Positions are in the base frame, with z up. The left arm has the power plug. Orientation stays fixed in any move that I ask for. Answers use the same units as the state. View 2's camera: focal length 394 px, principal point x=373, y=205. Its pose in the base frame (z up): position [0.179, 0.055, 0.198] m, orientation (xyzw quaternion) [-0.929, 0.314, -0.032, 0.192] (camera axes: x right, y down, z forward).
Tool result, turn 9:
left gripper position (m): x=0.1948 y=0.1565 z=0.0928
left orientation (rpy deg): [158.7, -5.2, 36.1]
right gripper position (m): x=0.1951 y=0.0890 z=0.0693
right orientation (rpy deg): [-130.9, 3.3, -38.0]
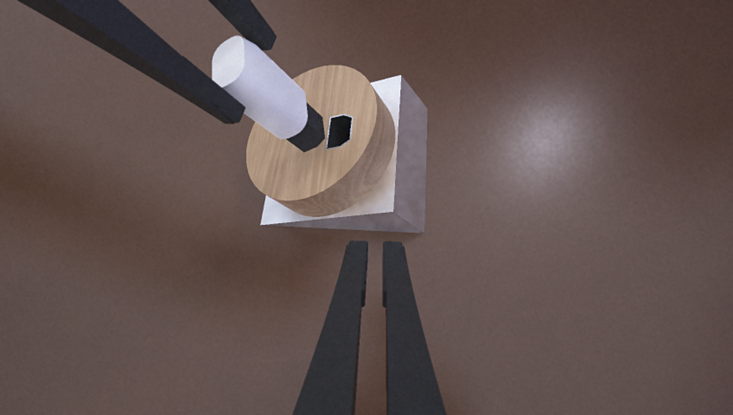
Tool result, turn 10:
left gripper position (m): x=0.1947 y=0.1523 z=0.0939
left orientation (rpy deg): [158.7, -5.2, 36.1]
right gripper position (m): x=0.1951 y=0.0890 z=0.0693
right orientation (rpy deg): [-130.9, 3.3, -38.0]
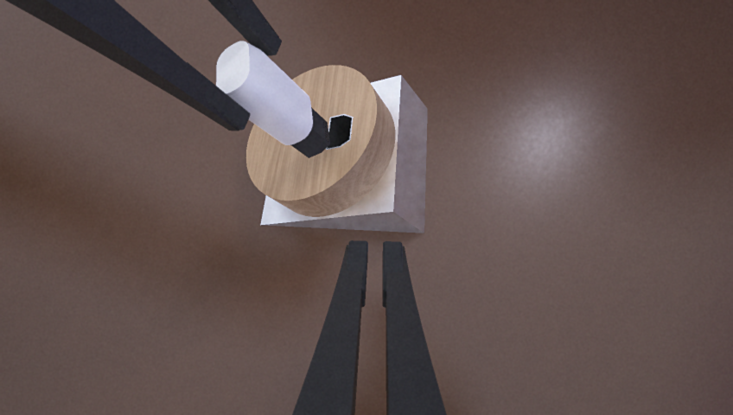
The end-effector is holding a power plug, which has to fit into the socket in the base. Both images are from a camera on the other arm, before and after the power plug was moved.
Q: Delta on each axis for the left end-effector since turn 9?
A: x=-0.0001 y=-0.0042 z=0.0011
